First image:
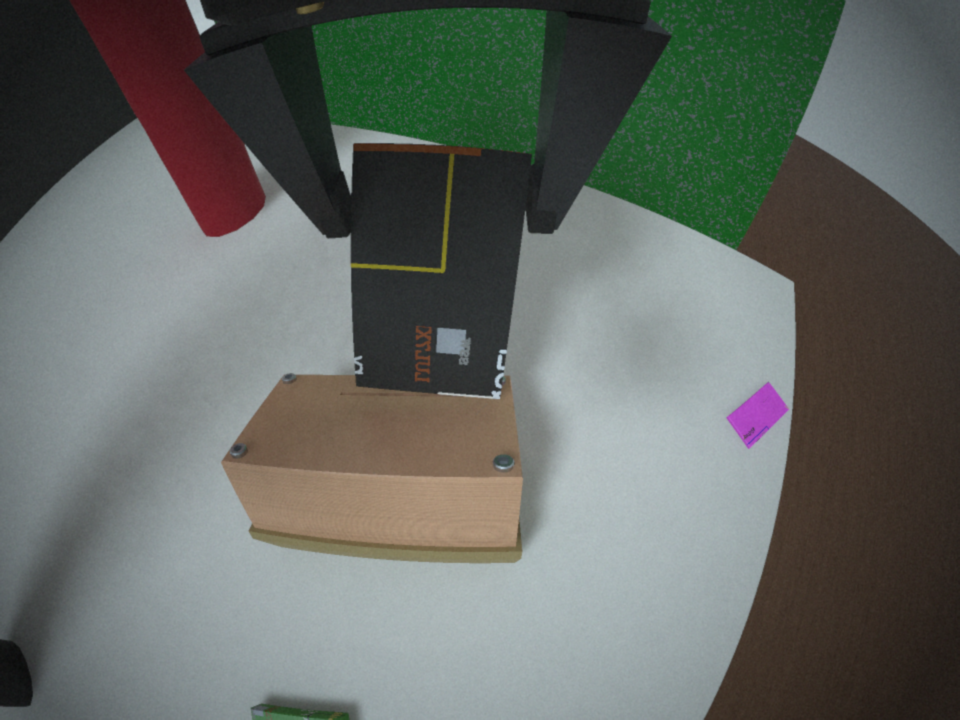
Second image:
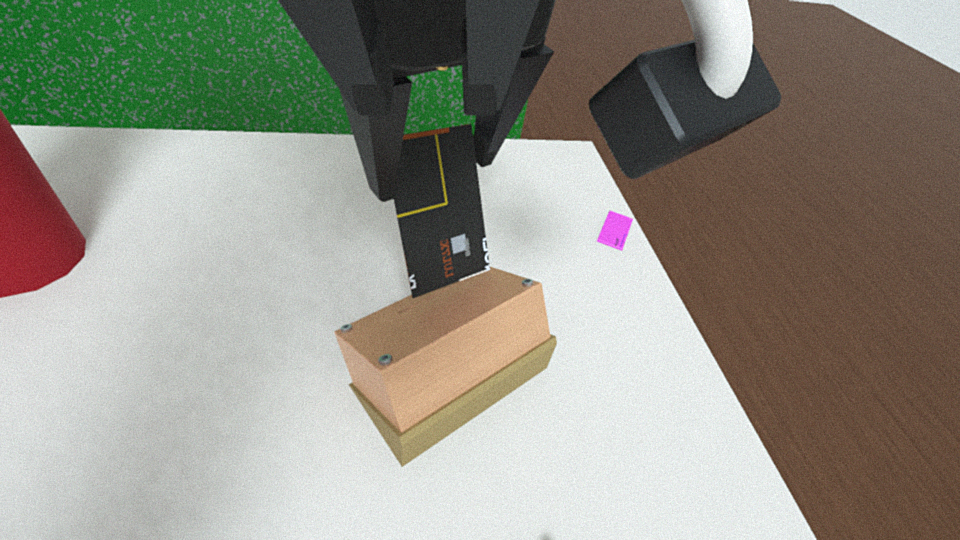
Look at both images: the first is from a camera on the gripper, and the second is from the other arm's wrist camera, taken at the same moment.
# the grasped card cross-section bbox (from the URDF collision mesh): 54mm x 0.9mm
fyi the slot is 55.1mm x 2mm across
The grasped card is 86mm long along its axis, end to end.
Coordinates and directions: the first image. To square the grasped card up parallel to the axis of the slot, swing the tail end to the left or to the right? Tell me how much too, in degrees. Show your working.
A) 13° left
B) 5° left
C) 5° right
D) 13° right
Leading end at [427, 392]
50 mm back along its center line: [433, 259]
If it were straight, that would be at [418, 259]
The difference has a component of 14.9 px to the right
At about 3.16 px/mm, that's 14.9 / 3.16 = 4.7 mm
Its tail end leans asin(4.7 / 50) = 5° that way, so its leading end points to the left
Answer: B

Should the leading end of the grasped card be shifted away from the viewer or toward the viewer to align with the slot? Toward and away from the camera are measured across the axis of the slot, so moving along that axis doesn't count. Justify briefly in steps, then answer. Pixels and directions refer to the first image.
The first image: leading end at [427, 392], slot at [408, 394]
The second image: leading end at [453, 283], slot at [439, 292]
Let g be the gap along the axis, d the offset away from the first image's camera, and s the offset to the right in the first image
s ≈ 7.1 mm
In the first image it looks -0.1 mm out along the axis: 0.84 g + 0.54 d - 0.01 s = -0.1
In the second image it looks 9.0 mm across the axis (right is positive): -0.61 d + 0.8 s = 9.0
Solving: g = 3.5 mm, d = -5.4 mm
Answer: away
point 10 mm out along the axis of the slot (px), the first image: [405, 372]
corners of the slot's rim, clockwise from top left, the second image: [398, 312], [475, 274], [477, 274], [400, 313]
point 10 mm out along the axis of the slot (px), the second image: [435, 277]
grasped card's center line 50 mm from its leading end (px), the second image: [439, 198]
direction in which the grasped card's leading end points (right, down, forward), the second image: [0.13, 0.94, 0.33]
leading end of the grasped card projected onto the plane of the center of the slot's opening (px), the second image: [454, 288]
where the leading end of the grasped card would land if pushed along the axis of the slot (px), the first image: [427, 400]

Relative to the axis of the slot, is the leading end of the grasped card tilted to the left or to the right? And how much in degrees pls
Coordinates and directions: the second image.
left, 5°

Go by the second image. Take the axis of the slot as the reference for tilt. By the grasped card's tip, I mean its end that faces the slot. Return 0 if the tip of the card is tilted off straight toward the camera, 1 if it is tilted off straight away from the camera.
0

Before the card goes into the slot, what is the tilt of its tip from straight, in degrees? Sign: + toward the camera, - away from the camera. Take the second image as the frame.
+3°

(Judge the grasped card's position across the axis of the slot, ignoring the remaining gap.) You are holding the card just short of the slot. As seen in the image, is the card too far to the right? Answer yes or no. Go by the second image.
Yes

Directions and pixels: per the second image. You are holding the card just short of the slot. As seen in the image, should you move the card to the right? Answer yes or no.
No
